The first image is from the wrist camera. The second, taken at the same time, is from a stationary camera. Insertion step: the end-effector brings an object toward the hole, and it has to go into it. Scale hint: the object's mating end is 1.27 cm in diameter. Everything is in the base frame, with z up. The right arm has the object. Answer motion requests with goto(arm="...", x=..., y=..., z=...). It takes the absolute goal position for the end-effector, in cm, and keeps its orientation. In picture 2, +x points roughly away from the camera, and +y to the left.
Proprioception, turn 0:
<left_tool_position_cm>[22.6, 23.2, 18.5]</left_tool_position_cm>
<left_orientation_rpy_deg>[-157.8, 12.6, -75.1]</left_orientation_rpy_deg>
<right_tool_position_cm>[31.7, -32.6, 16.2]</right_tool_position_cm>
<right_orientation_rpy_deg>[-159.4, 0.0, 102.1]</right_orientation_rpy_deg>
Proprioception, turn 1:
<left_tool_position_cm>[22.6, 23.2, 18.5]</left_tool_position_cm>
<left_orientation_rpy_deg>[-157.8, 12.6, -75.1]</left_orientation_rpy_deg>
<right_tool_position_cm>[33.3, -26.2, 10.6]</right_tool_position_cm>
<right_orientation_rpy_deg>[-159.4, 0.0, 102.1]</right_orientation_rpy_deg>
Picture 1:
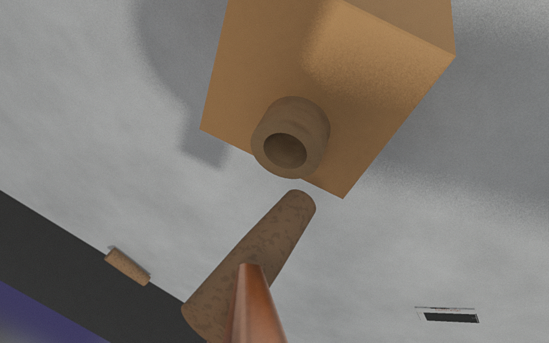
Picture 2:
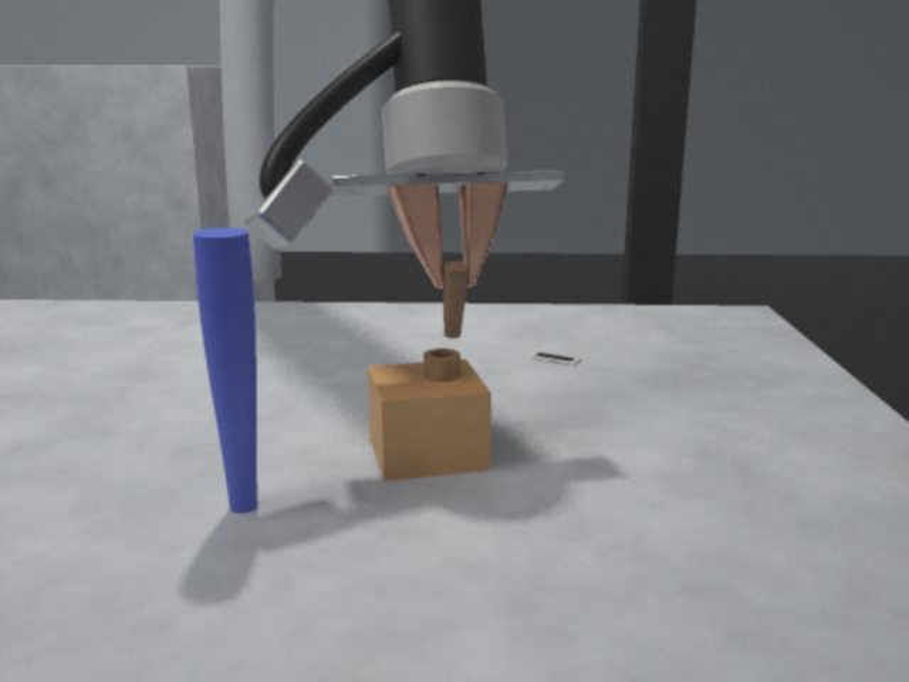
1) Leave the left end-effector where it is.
goto(arm="left", x=22.6, y=23.2, z=18.5)
